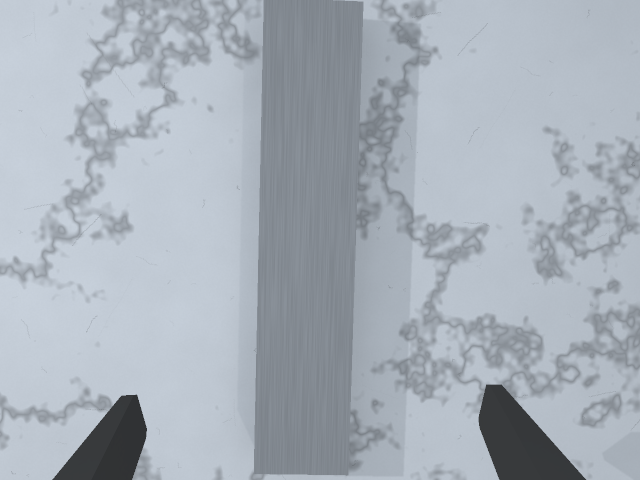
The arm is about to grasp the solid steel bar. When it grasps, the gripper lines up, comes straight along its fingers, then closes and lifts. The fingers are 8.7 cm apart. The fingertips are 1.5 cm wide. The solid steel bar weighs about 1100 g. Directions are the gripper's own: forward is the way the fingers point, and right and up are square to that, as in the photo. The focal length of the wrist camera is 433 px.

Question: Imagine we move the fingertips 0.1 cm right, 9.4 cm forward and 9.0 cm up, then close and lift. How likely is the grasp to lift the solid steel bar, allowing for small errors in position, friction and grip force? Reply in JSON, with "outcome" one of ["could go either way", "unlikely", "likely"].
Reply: {"outcome": "unlikely"}

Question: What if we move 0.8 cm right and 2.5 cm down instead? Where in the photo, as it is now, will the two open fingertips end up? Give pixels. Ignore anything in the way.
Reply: [187, 473] and [493, 462]

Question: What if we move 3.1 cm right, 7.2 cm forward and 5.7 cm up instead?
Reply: [272, 120] and [524, 116]

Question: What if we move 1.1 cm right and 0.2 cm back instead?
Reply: [184, 416] and [527, 405]
